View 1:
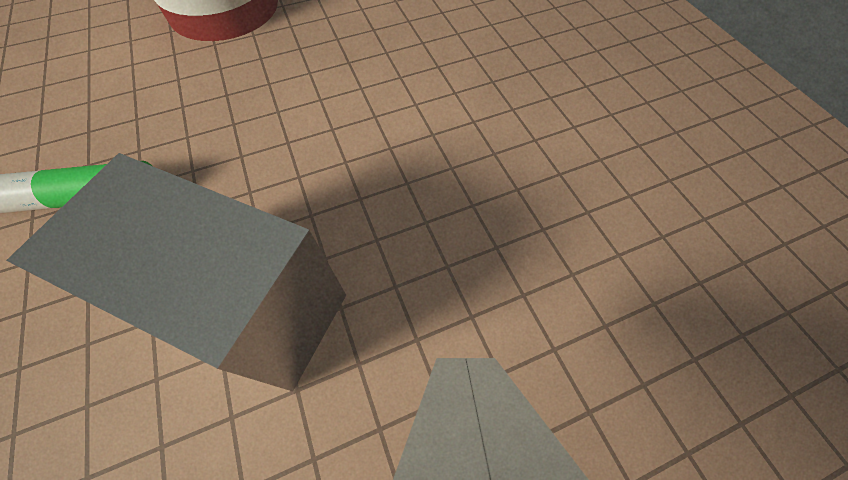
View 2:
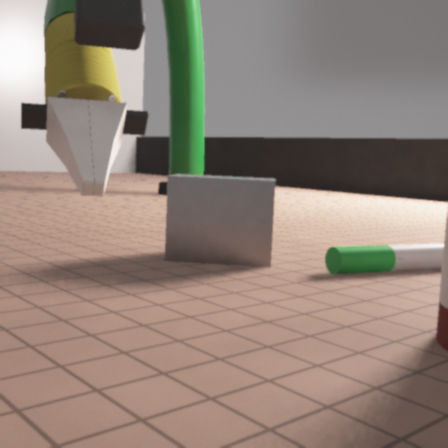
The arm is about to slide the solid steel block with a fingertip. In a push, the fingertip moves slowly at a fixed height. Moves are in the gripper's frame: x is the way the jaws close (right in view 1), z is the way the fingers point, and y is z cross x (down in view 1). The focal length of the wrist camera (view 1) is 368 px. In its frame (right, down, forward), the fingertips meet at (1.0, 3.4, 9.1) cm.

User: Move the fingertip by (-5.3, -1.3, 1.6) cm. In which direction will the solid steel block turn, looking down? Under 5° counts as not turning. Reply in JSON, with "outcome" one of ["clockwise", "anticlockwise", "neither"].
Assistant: {"outcome": "neither"}
